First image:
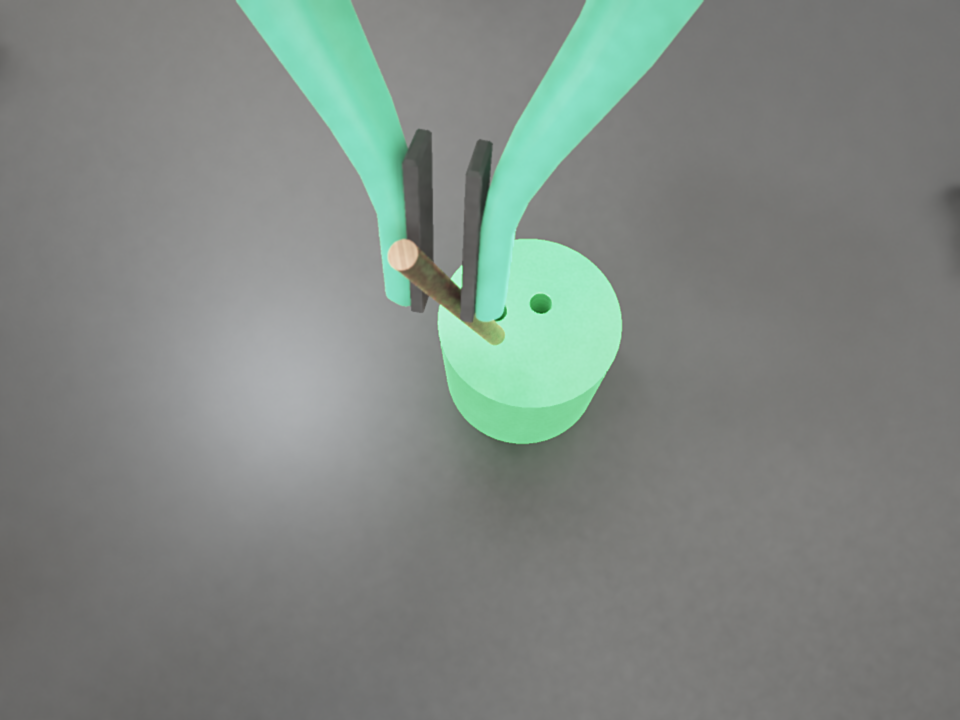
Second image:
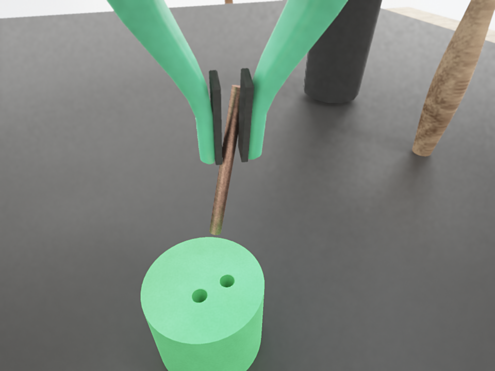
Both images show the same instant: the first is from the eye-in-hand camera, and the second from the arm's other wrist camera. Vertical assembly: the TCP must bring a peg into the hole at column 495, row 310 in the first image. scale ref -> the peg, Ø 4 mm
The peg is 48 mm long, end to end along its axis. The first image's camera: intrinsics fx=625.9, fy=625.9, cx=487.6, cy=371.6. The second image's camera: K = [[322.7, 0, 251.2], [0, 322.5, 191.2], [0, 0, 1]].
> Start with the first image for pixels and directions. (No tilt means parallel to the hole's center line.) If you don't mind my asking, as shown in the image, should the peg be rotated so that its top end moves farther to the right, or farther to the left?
Its top end should move 15° farther to the right.
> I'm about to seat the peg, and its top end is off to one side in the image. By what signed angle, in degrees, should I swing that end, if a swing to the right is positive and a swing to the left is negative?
15°
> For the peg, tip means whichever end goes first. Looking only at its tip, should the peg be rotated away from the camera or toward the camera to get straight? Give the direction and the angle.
Toward the camera, 10°
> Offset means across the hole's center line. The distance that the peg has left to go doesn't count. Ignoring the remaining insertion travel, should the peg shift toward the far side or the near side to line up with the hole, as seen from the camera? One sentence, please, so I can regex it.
It should shift toward the far side.
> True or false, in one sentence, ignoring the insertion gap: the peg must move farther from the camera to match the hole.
True, it must move farther from the camera.
